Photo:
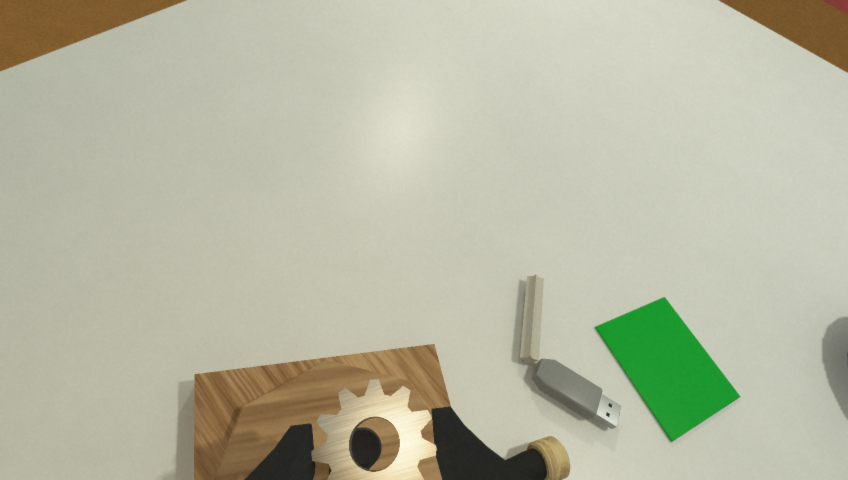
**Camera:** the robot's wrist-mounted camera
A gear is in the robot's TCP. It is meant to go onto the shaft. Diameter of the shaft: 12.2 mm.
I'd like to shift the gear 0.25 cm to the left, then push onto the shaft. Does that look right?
Not yet. Tilt the gear's top 12 degrees to the right and 13 degrees toward the top of the picture, pivoting on its leading end. Then make that move, and slide it straight on.

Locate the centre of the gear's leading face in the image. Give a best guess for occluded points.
[375, 443]

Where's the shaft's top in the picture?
[363, 446]

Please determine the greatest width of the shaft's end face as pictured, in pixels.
34 px

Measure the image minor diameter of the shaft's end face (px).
32 px

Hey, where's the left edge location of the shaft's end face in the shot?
[347, 445]

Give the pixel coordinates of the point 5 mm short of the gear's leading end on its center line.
[375, 443]

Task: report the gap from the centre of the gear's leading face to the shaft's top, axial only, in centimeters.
0.74 cm

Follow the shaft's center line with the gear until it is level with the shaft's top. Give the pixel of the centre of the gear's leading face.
[371, 449]
